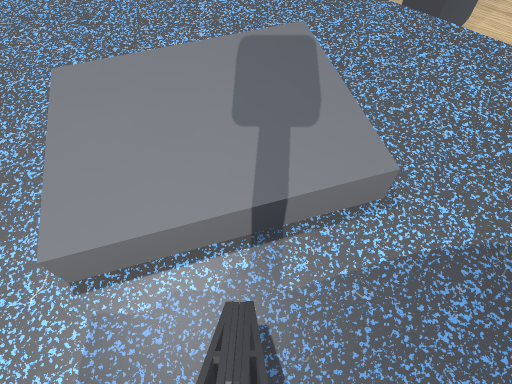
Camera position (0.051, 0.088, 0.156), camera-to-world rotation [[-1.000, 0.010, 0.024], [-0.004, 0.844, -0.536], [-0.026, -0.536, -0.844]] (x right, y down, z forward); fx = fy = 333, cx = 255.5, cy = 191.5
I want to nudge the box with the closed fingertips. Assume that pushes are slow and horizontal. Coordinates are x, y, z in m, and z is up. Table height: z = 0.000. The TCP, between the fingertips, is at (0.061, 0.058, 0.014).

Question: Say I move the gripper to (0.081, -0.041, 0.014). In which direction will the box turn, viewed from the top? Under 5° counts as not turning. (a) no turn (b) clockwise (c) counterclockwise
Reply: a

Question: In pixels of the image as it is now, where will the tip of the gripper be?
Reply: (211, 135)

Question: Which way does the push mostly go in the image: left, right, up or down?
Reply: up

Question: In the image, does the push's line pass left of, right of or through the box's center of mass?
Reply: Through it

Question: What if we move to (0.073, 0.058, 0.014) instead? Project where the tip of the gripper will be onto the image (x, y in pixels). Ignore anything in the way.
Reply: (212, 317)

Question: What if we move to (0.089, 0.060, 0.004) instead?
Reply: (179, 325)

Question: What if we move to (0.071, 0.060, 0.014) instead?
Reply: (216, 322)
